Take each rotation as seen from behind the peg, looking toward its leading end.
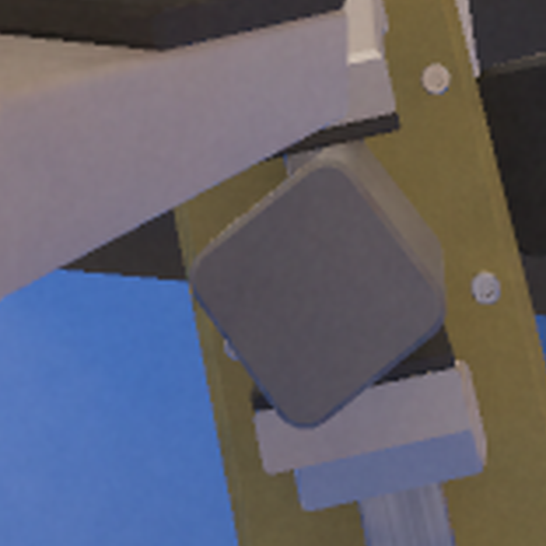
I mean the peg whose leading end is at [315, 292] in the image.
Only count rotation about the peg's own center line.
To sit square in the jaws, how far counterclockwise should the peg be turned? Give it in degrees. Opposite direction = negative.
25

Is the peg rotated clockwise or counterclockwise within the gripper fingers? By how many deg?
25° clockwise
